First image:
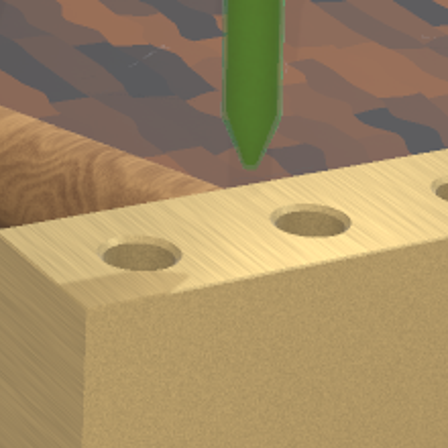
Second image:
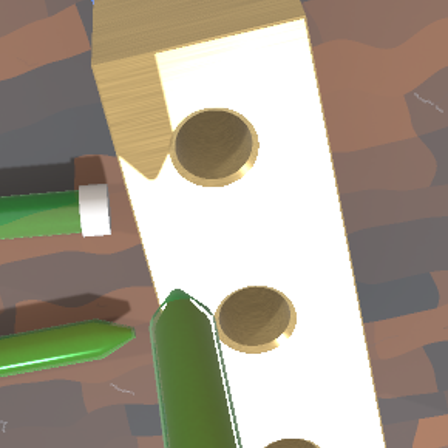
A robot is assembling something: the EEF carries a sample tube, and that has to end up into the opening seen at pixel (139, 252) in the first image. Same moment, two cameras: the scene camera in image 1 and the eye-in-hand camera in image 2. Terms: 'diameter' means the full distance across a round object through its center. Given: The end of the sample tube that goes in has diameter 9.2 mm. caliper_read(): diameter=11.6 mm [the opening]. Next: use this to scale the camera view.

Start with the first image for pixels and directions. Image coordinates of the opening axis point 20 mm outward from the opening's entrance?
[144, 134]

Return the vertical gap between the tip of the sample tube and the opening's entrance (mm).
16 mm

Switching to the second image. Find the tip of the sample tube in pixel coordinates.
[177, 295]

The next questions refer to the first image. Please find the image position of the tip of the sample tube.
[250, 167]

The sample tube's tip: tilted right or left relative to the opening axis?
Right

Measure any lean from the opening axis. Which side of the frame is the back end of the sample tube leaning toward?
Left

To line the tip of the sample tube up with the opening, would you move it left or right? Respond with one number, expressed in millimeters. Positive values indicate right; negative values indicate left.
-17

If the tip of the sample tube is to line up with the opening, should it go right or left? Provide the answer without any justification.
Left

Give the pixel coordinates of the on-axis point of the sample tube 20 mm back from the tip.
[253, 42]

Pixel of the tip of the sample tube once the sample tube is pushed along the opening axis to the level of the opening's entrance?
[244, 262]

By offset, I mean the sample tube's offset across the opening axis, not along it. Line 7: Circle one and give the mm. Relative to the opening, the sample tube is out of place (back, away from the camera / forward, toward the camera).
Forward, toward the camera, 1 mm

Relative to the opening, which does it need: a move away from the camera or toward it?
away

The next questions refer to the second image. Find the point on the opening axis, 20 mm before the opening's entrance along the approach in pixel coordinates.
[225, 214]

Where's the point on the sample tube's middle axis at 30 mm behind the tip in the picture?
[199, 425]

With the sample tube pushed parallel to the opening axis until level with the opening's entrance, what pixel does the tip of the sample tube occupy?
[172, 237]

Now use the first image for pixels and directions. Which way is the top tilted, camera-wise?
Away from the camera.

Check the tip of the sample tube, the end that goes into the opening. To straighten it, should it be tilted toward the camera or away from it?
Away from it

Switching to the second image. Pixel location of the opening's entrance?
[214, 148]
